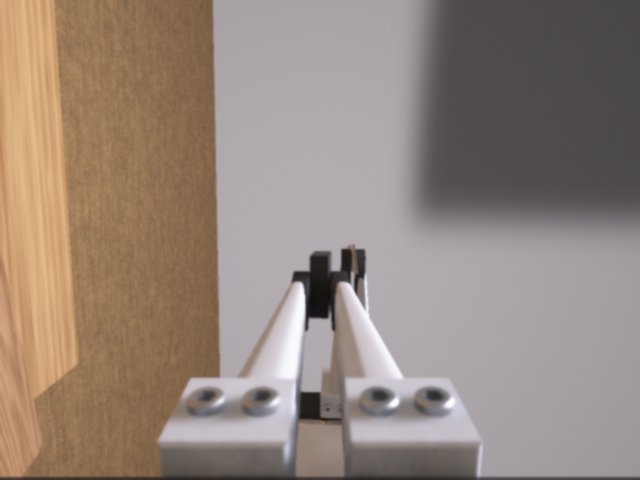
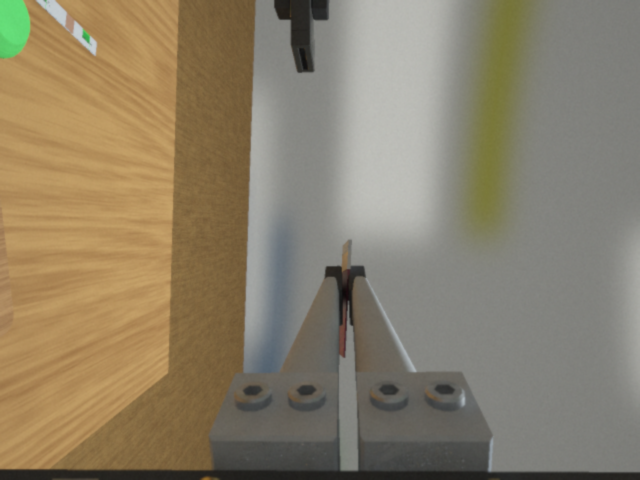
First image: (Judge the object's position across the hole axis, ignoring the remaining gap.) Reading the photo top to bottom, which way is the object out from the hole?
Toward the top
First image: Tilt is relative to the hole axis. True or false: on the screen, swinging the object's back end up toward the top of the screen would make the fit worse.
False
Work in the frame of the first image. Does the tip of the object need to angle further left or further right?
Further left
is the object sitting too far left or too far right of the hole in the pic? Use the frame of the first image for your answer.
too far right
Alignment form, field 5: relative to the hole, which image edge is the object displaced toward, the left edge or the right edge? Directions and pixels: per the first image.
Right edge
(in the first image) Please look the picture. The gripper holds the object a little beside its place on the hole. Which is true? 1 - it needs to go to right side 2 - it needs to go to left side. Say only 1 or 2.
2
